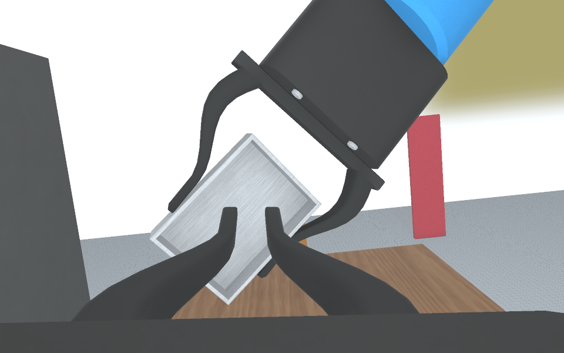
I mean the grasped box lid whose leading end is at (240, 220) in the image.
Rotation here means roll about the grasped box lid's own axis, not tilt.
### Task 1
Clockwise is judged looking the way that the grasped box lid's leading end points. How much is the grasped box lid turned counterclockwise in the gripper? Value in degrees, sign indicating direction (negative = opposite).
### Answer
5.1

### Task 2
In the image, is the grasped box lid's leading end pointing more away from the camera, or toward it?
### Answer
Toward

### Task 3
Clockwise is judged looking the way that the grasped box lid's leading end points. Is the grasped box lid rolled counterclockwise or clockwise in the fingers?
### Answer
Counterclockwise

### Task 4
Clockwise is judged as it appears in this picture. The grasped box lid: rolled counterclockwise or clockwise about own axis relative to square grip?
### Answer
Clockwise
